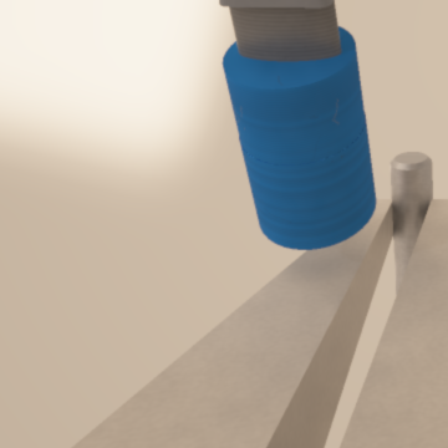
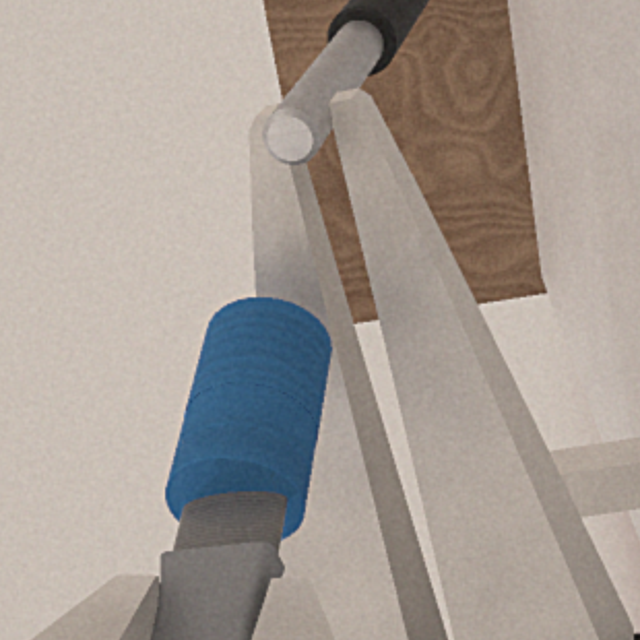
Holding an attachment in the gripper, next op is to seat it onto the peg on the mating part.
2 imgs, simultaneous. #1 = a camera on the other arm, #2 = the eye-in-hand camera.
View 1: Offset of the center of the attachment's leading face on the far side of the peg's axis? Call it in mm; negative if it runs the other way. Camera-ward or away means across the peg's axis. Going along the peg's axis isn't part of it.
-26
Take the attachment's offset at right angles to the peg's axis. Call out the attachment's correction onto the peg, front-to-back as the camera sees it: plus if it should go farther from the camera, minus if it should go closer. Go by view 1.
+26 mm
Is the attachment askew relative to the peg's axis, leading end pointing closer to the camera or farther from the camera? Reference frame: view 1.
farther
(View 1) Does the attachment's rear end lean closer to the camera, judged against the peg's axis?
yes
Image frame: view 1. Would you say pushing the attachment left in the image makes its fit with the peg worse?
Yes
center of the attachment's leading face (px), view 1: (318, 208)
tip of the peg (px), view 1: (411, 157)
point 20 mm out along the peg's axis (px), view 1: (407, 61)
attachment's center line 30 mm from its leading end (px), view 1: (290, 54)
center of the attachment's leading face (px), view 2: (269, 341)
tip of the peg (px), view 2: (289, 139)
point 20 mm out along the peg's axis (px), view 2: (252, 190)
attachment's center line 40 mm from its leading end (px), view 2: (222, 564)
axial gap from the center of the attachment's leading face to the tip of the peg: 3 mm
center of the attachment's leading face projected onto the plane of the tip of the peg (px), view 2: (274, 332)
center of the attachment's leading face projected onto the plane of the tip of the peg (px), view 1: (319, 225)
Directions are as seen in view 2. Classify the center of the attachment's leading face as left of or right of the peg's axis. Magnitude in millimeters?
left, 4 mm
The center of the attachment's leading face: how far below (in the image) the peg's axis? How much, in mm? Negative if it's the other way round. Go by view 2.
31
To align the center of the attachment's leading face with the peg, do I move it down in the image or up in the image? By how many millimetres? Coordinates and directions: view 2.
up, 31 mm
